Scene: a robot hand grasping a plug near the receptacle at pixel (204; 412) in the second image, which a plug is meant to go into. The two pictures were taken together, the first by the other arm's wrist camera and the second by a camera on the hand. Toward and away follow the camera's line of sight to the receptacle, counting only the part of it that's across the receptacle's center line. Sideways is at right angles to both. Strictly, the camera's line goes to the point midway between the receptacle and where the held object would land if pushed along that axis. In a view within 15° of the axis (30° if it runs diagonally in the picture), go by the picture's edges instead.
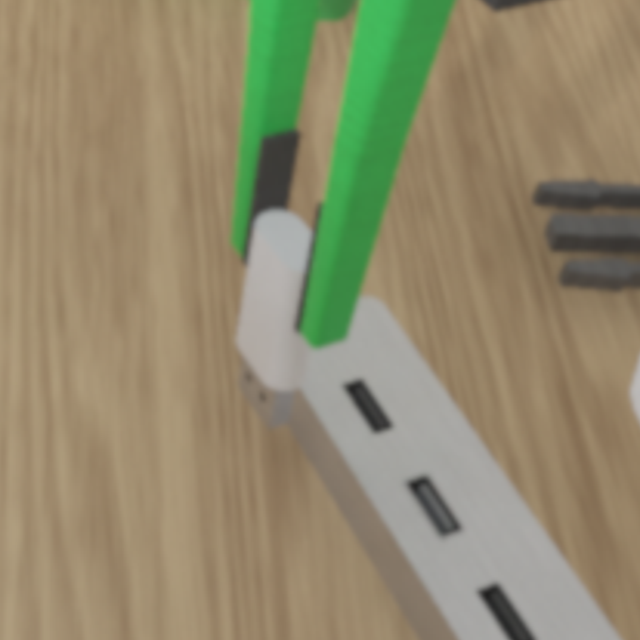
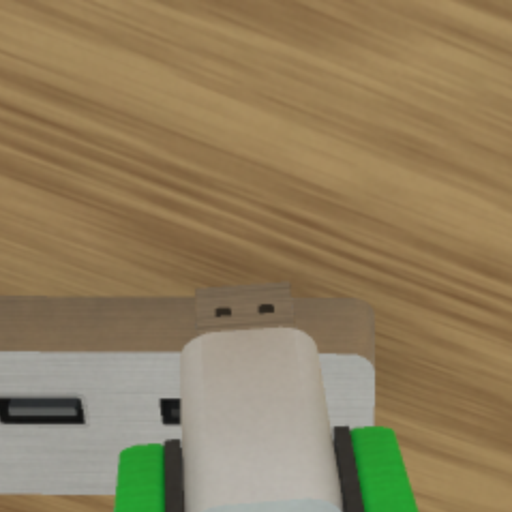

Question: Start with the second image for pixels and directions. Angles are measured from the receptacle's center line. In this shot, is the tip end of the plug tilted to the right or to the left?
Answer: It's tilted to the left.

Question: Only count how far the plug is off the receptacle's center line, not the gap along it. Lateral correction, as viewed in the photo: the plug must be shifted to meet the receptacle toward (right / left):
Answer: Left

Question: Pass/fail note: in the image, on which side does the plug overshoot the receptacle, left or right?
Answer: Right

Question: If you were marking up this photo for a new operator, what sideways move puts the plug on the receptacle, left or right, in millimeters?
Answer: Left, 2.7 mm

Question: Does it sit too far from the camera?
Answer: No.
